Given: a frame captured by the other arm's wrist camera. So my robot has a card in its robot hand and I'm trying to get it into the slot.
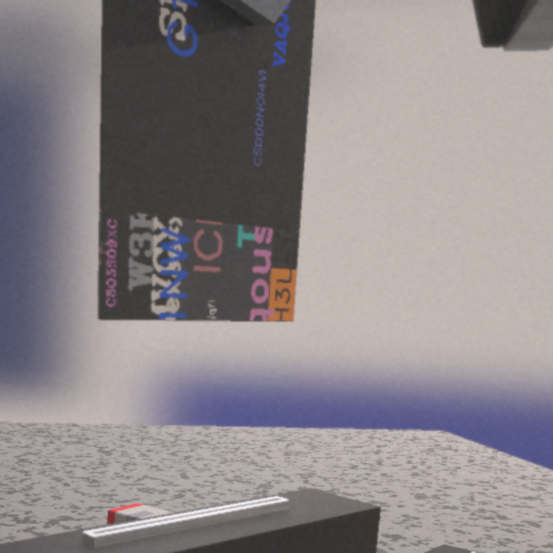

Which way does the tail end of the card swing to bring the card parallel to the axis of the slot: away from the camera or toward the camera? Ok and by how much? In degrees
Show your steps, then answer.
If it were straight, the card would be seen about 89° from end-on
It's seen about 89° from end-on
Its tail end leans 89 - 89 = 0°
=> 0°

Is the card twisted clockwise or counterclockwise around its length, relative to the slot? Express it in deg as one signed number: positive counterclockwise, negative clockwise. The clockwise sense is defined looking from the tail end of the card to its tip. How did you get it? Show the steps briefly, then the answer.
Across its tip, its midline runs from (104, 320) to (287, 321)
Matched to the slot, that would run from (104, 320) to (287, 321)
So it's rolled about 0°
=> 0
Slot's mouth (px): (195, 514)
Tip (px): (205, 321)
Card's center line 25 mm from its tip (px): (210, 194)
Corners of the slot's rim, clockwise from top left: (94, 531), (274, 498), (279, 499), (98, 533)
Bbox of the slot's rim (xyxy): [94, 498, 279, 533]
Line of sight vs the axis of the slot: 75°
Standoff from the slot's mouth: 42.0 mm
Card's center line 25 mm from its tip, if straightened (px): (211, 194)
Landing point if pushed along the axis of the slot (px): (195, 514)
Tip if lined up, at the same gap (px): (204, 321)
